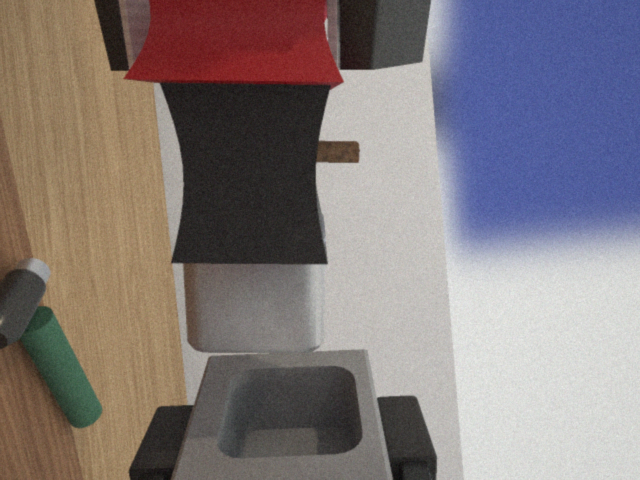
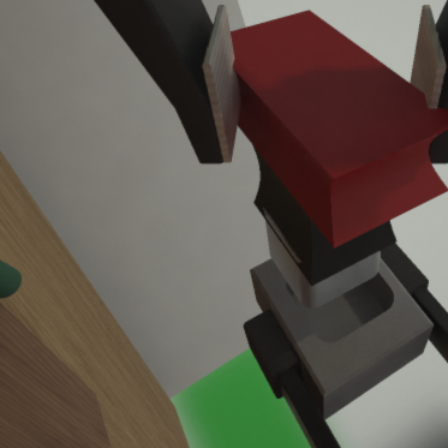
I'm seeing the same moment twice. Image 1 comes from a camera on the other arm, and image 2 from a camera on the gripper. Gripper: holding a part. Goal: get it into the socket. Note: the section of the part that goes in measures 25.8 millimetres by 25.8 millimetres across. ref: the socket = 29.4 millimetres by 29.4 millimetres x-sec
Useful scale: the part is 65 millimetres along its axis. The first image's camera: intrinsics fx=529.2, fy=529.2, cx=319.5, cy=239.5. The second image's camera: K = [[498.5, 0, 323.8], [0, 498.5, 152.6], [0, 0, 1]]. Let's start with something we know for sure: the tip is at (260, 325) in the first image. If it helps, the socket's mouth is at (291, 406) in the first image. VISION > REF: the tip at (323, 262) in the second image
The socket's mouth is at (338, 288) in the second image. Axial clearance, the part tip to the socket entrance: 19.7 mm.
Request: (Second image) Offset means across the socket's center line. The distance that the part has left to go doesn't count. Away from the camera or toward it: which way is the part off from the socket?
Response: toward
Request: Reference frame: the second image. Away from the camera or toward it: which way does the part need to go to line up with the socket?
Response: away
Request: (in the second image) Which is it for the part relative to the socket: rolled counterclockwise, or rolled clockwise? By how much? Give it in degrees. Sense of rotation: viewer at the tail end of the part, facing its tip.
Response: 0°
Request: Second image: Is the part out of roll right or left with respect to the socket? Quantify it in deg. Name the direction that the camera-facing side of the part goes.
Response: 0°
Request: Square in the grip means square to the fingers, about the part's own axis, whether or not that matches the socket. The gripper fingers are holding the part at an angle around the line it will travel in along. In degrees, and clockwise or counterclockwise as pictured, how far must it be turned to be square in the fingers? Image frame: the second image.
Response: 31 degrees, clockwise
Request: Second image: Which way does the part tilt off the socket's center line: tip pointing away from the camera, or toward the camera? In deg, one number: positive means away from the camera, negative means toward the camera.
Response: -7
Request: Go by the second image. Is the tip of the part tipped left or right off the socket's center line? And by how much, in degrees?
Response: Right, 1°
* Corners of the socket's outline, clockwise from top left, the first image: (232, 369), (353, 364), (365, 452), (212, 459)
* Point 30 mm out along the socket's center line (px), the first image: (282, 281)
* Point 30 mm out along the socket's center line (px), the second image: (341, 238)
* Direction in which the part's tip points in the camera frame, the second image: [0.01, 0.76, 0.65]
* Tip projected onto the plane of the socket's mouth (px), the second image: (323, 293)
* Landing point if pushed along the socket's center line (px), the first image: (267, 404)
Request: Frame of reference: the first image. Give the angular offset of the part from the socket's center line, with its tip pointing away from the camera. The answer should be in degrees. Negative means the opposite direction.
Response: -6
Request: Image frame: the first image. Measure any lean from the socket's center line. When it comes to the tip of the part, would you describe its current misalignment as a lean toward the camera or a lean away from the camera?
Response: Toward
